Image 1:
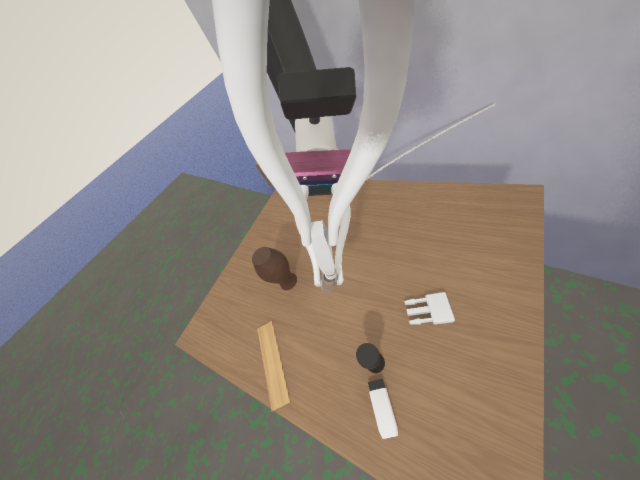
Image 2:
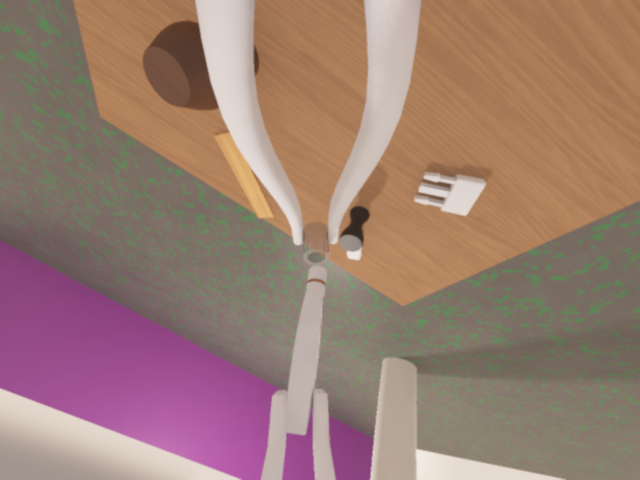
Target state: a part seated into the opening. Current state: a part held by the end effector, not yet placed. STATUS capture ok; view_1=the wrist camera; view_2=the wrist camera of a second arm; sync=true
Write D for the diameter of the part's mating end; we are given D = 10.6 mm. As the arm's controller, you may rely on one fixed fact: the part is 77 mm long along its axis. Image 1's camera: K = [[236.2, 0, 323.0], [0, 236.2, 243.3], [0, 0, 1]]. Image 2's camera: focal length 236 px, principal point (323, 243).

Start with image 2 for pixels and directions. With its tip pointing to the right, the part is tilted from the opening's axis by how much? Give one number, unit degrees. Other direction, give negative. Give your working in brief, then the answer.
Tip at (318, 270)
50 mm back along its center line: (305, 360)
If it were straight, that would be at (320, 359)
The difference has a component of 15.5 px to the left
At about 2.13 px/mm, that's 15.5 / 2.13 = 7.3 mm
Its back end leans asin(7.3 / 50) = 8° that way, so its tip points to the right
=> +8
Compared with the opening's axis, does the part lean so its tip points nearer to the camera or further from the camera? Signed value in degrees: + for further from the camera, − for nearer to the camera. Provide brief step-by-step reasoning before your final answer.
If it were straight, the part would be seen about 55° from end-on
It's seen about 60° from end-on
Its back end leans 60 - 55 = 5° further from the camera, so its tip points nearer to the camera
=> -5
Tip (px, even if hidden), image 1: (330, 274)
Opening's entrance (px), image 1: (329, 276)
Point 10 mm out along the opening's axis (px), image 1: (329, 271)
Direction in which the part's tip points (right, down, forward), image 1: [0.14, 0.48, 0.87]
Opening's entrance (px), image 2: (316, 257)
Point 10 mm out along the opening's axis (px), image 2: (316, 270)
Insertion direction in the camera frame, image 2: [-0.04, -0.75, 0.66]
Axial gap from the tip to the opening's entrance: 8.4 mm
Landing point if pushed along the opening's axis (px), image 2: (317, 259)
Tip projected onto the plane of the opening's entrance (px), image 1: (330, 278)
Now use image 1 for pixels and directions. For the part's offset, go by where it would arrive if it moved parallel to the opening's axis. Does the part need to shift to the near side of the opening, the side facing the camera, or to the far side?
far
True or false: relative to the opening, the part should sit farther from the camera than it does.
True
